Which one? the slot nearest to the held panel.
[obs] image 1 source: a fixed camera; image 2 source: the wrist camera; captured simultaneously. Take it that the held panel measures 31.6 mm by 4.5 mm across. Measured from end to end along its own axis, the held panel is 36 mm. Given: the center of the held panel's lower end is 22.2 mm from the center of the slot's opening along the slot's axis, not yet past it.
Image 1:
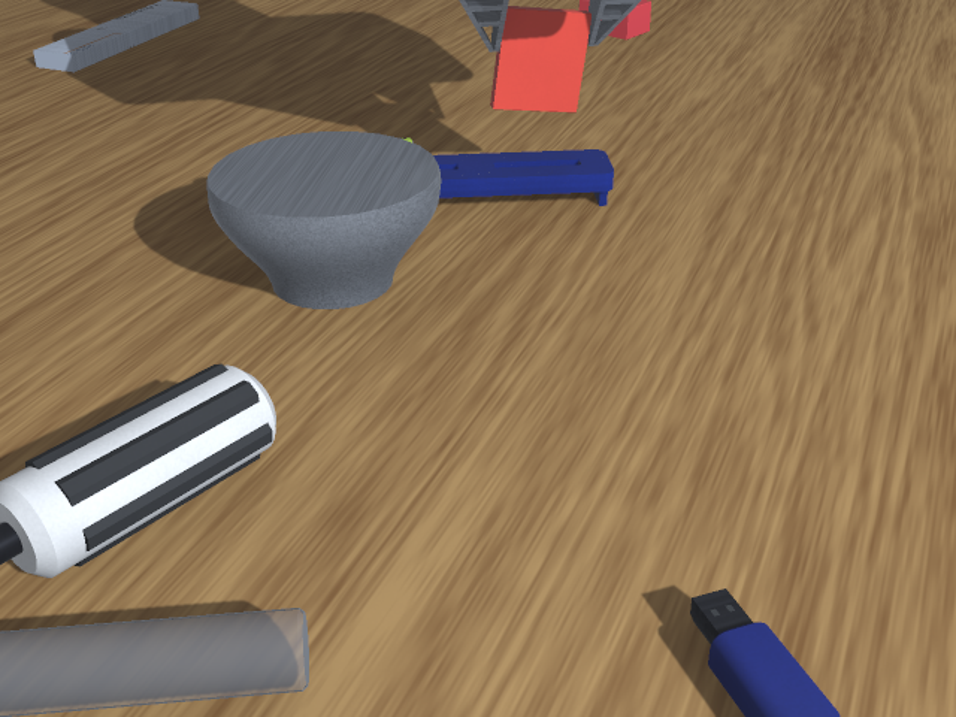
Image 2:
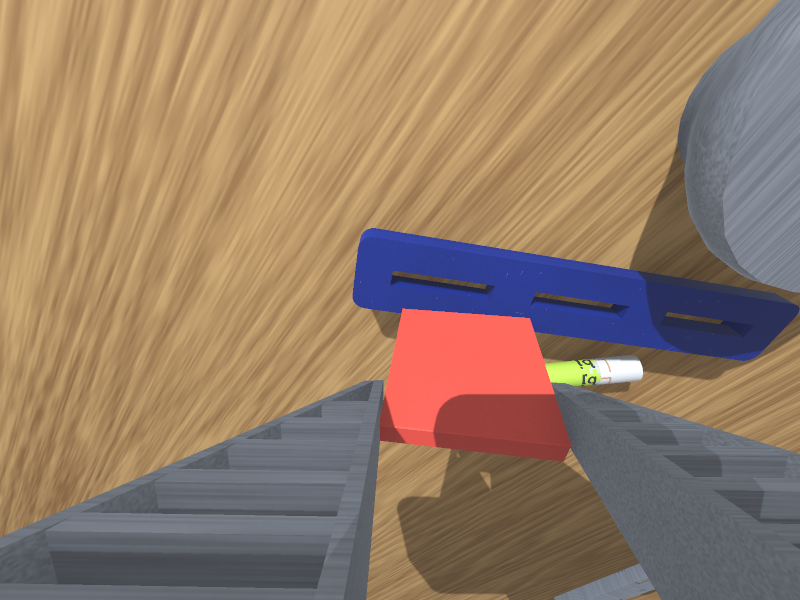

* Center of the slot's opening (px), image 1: [537, 163]
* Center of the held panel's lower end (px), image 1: [533, 109]
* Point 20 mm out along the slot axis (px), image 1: [538, 111]
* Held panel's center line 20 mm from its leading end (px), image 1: [541, 54]
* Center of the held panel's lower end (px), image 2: [464, 319]
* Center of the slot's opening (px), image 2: [442, 285]
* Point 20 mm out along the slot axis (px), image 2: [451, 323]
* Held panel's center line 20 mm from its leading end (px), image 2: [467, 376]
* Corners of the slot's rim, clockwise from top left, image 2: [392, 270], [495, 286], [489, 300], [390, 285]
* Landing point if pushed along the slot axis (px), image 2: [452, 277]
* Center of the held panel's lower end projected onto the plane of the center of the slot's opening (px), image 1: [532, 166]
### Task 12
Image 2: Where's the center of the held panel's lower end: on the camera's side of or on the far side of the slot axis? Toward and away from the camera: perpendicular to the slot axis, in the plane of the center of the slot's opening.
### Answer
Camera's side
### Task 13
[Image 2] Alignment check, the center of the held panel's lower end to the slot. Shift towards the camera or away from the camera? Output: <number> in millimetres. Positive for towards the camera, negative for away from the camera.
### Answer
-1.9
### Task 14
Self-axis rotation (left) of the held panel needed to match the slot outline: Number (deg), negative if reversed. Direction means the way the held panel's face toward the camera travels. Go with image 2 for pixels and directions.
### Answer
-9
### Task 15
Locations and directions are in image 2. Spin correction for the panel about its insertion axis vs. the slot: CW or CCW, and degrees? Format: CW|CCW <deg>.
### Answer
CW 9
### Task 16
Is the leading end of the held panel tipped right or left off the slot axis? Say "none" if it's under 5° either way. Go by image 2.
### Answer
Right
